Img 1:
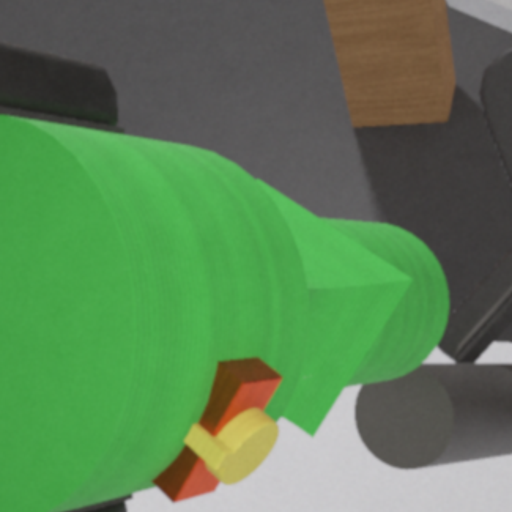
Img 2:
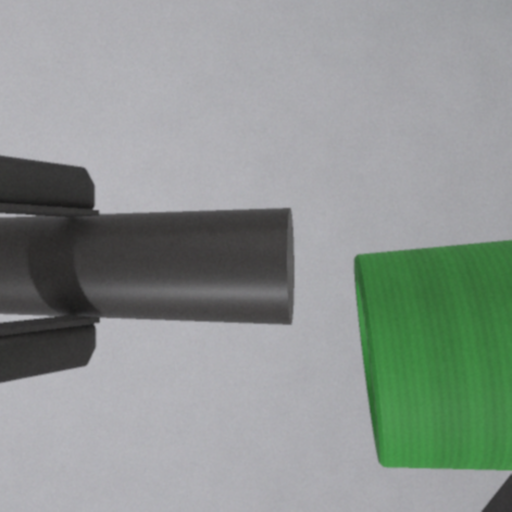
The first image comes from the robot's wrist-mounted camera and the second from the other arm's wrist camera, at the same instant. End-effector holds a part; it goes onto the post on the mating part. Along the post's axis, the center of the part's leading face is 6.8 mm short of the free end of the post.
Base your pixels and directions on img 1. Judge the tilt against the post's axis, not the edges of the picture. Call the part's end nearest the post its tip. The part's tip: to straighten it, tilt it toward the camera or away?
Toward, by 4°.
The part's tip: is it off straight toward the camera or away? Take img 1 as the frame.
Away, by 4°.
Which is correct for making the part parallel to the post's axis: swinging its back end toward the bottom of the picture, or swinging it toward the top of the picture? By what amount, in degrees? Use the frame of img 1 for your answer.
up, 4°
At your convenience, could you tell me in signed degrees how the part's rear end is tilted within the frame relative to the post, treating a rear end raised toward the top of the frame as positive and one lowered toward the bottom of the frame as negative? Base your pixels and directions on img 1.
-4°
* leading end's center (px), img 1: [369, 301]
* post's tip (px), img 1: [402, 416]
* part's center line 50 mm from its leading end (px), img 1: [80, 314]
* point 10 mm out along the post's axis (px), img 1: [357, 419]
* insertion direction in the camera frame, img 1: [0.76, 0.05, 0.65]
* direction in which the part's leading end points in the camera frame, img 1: [0.71, -0.01, 0.71]
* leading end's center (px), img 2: [365, 357]
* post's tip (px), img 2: [291, 266]
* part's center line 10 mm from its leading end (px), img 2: [498, 353]
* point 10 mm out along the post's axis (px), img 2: [394, 266]
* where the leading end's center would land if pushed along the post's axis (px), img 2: [284, 353]
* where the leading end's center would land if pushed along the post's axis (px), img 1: [399, 304]
